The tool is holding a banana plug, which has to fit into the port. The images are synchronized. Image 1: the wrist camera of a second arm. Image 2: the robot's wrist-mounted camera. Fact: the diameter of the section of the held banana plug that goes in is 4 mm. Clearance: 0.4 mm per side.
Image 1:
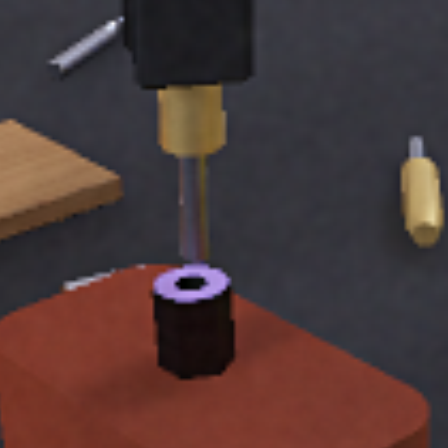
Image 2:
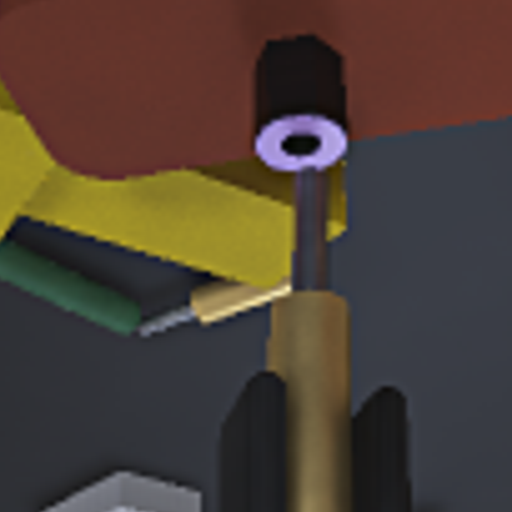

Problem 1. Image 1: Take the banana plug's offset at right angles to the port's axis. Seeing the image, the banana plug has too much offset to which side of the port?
The right

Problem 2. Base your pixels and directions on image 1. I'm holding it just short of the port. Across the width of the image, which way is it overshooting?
To the right.

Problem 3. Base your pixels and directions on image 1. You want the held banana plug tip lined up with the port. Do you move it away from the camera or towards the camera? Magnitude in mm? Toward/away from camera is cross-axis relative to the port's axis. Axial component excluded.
Towards, 1.6 mm

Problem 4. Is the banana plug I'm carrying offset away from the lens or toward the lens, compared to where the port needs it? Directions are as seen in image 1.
It's offset away from the lens.
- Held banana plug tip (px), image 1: [196, 258]
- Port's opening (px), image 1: [191, 283]
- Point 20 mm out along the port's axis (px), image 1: [181, 152]
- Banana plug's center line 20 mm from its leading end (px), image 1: [191, 129]
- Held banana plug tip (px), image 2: [311, 173]
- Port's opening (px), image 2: [301, 144]
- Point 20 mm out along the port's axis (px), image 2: [308, 293]
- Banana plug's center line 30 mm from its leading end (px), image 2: [310, 412]
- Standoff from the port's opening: 3.0 mm
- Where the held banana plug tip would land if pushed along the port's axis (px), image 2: [310, 152]
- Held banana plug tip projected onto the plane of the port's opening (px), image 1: [198, 277]

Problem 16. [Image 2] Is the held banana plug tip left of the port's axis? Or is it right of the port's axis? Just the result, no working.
Right

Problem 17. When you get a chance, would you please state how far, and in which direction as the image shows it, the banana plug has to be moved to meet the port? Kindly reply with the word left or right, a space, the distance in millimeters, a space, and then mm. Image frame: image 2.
left 1.0 mm
